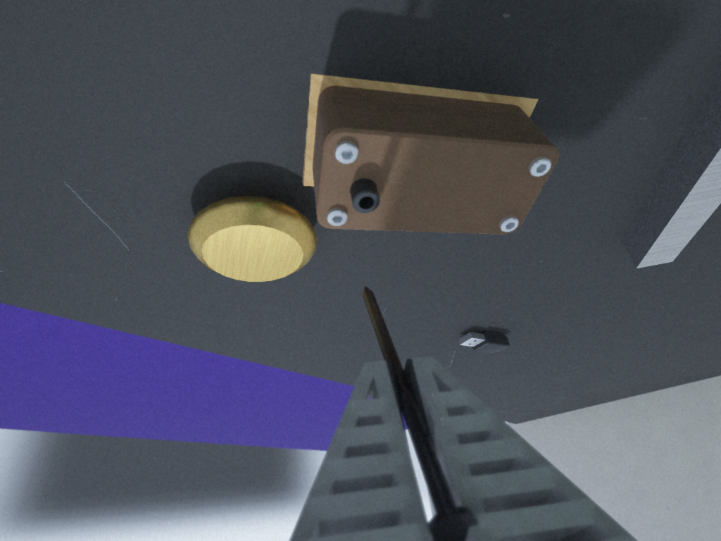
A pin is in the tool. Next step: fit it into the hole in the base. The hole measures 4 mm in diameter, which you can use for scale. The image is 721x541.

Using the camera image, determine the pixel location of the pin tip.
[365, 286]
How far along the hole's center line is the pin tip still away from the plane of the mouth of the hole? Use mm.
11.1 mm
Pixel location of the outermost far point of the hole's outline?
[367, 209]
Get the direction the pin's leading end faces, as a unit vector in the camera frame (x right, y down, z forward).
[-0.16, -0.44, 0.88]
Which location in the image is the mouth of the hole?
[366, 203]
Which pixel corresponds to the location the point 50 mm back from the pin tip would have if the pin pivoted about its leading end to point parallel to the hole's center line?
[402, 486]
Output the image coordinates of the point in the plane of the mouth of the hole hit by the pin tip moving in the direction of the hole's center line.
[359, 258]
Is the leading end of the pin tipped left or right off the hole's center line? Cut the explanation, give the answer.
left
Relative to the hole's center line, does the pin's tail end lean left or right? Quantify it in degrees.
right, 5 degrees
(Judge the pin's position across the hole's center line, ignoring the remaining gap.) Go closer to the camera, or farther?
Closer.
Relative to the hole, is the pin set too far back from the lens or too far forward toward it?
Too far back from the lens, 19.3 mm.
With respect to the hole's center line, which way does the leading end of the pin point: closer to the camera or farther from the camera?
farther
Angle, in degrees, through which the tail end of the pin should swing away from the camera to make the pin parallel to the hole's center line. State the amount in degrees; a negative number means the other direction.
20
